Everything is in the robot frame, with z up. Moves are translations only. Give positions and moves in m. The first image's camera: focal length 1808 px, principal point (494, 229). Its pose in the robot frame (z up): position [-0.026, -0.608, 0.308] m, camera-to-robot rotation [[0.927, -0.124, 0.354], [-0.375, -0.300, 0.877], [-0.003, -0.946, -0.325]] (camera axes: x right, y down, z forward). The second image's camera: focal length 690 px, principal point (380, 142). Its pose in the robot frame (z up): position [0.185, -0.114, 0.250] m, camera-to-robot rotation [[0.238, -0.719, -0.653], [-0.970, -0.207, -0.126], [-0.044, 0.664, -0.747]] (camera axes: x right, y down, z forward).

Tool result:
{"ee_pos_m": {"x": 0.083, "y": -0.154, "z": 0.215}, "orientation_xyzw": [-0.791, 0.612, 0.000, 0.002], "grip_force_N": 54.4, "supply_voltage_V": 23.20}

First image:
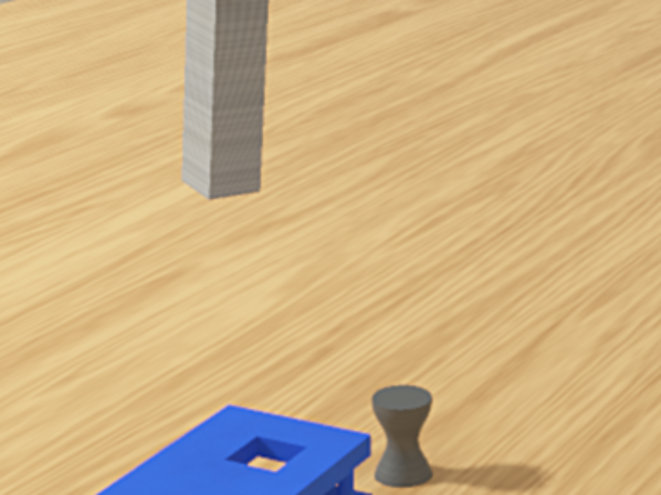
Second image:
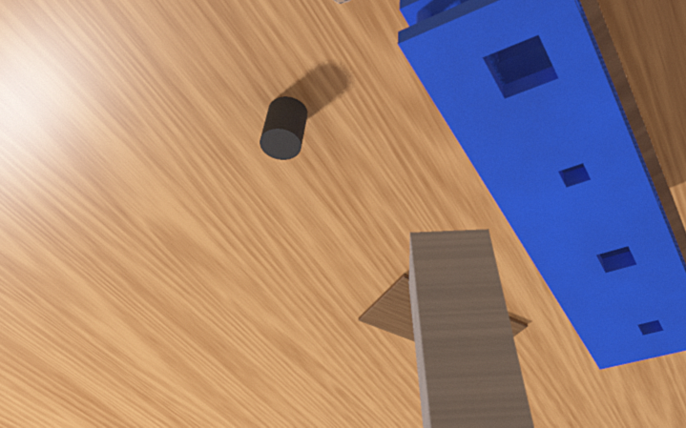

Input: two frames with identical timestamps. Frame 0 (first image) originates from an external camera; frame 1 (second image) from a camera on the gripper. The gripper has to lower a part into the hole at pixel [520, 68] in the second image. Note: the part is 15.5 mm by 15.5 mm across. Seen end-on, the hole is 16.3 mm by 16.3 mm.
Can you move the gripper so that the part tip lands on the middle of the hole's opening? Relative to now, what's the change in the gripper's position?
{"x": 0.003, "y": -0.022, "z": -0.070}
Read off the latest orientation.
[-0.791, 0.612, 0.000, 0.002]
